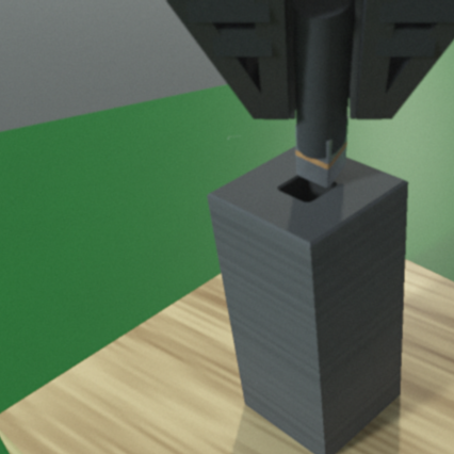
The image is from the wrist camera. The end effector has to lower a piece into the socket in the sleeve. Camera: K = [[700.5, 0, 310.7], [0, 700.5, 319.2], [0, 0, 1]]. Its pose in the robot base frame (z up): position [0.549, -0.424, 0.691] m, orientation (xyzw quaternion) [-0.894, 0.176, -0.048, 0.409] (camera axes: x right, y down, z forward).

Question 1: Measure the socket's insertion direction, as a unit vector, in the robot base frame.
[0.00, 0.00, -1.00]
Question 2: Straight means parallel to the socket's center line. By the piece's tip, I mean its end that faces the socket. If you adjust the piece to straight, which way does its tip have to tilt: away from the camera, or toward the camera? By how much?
Toward the camera, 19 degrees
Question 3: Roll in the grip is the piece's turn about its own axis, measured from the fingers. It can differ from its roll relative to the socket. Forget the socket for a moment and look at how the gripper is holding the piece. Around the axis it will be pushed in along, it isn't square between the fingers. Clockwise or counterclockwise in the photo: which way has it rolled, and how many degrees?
clockwise, 31 degrees
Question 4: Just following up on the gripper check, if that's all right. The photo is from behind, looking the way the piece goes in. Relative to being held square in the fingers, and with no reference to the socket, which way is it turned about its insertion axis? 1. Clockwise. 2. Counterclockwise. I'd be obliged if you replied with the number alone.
1
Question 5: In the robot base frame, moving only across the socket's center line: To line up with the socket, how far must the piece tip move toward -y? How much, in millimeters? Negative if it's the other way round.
1.4
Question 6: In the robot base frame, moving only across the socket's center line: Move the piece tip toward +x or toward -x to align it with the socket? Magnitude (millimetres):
-x, 2.7 mm
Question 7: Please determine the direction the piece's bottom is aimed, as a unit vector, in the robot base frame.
[0.06, 0.32, -0.94]
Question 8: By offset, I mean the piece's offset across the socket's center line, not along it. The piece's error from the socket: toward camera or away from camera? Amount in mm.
Away from camera, 2.2 mm.
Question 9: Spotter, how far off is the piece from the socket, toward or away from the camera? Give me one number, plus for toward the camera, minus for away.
-2.2 mm
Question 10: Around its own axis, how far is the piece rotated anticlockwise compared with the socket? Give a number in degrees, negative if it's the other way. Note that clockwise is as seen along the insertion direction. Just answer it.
12
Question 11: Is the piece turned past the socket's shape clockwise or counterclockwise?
counterclockwise
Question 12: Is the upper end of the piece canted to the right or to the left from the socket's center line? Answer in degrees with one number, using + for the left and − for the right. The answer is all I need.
-3
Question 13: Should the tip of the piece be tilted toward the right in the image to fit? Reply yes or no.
yes
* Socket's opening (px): (307, 186)
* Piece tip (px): (321, 169)
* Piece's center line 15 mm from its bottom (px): (322, 87)
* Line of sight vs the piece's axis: 42 deg
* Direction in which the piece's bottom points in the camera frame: [0.00, 0.49, 0.87]
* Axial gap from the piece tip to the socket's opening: 1.2 mm
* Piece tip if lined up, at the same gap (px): (306, 178)
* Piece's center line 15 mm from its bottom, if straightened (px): (315, 65)
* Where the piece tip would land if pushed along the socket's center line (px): (321, 177)
